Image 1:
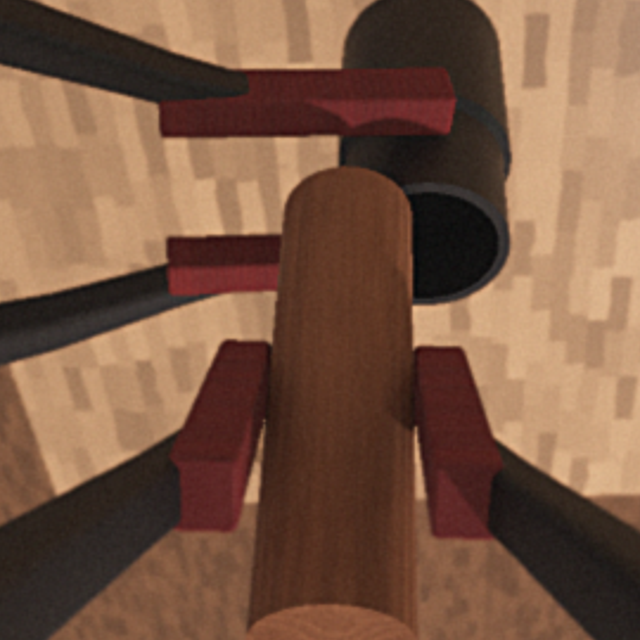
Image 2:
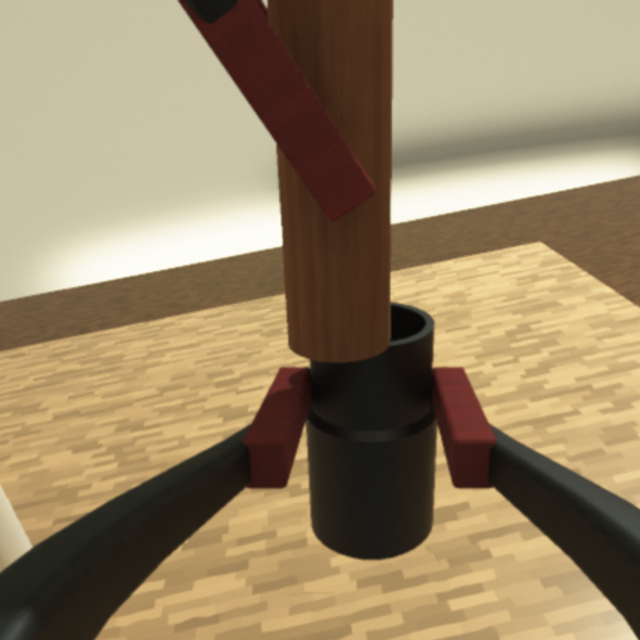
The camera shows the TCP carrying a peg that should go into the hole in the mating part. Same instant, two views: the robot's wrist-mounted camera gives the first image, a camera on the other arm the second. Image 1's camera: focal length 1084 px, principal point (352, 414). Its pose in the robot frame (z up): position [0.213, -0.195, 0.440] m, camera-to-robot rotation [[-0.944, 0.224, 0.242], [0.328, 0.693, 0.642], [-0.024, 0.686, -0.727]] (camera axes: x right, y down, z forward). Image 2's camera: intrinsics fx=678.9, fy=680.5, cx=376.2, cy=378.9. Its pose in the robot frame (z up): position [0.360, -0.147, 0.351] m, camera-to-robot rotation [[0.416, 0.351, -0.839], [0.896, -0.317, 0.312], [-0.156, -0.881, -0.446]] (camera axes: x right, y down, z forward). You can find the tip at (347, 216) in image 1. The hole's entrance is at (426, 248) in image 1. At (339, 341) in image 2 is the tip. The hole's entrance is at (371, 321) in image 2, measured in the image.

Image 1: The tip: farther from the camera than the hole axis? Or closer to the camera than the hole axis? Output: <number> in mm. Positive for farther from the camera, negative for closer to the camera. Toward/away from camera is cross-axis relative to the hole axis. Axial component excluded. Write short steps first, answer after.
Image 1: tip at (347, 216), hole at (426, 248)
Image 2: tip at (339, 341), hole at (371, 321)
Let g be the gap along the axis, d the offset away from image 1's camera, and s the offset to the right in image 1
s ≈ -12.2 mm
In image 1 it looks -5.1 mm out along the axis: 0.69 g + 0.72 d + 0.04 s = -5.1
In image 2 it looks -6.1 mm across the axis (right is positive): 0.99 d - 0.11 s = -6.1
Solving: g = 1.2 mm, d = -7.5 mm
Final answer: -7.5

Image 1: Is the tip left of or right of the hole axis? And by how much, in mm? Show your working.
Tip at (347, 216), hole at (426, 248)
Gap along the axis ≈ 1.0 mm
Pushed straight in, it lands at (347, 212)
Its miss has a component of 79.1 px left
Scale that way ≈ 6.49 px/mm
Offset = 79.1 / 6.49 = 12.2 mm
Final answer: Left, 12.2 mm
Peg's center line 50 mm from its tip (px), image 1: (337, 493)
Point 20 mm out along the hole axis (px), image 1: (429, 344)
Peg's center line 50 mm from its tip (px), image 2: (331, 47)
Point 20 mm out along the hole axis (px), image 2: (371, 225)
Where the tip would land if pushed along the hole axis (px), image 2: (339, 346)

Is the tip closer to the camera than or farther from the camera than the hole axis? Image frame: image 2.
Closer

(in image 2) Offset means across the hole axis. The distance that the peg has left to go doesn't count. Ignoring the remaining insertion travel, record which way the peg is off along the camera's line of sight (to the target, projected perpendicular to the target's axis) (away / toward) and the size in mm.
Toward, 12.8 mm

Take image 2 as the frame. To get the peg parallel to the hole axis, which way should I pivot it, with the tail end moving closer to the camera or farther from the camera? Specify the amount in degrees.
0°
